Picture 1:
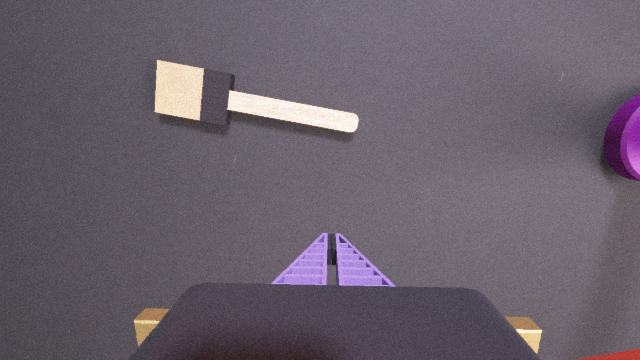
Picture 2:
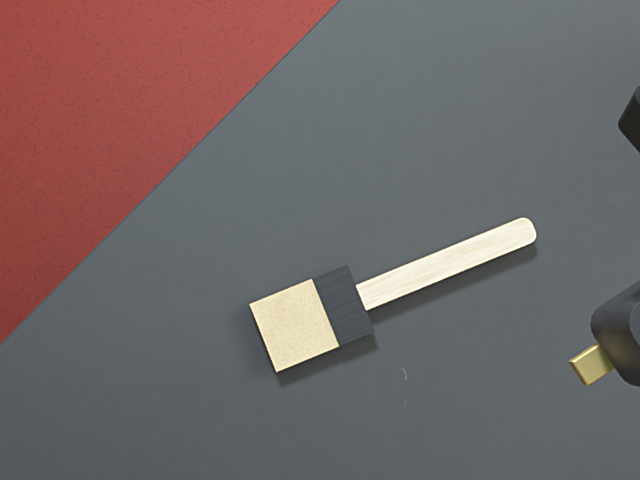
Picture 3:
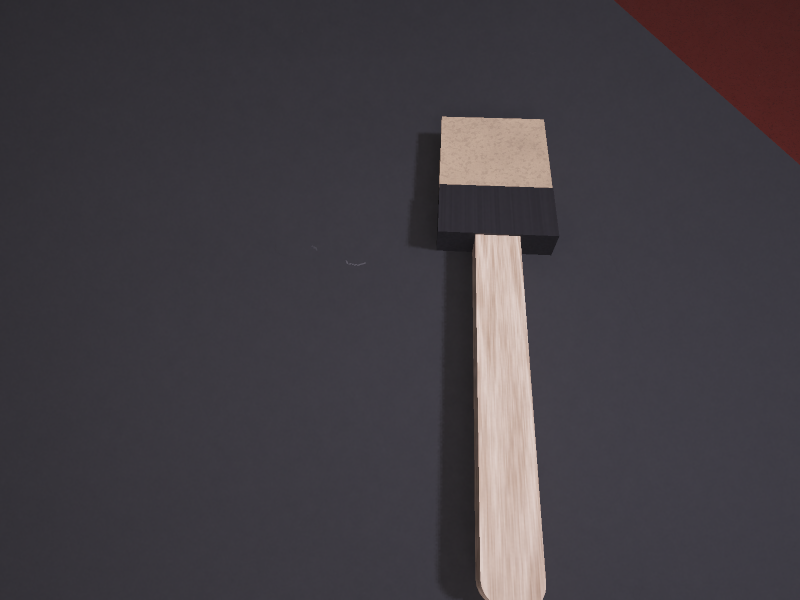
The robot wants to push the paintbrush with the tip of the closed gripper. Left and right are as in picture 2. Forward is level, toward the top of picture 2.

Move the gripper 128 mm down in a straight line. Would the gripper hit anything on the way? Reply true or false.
false
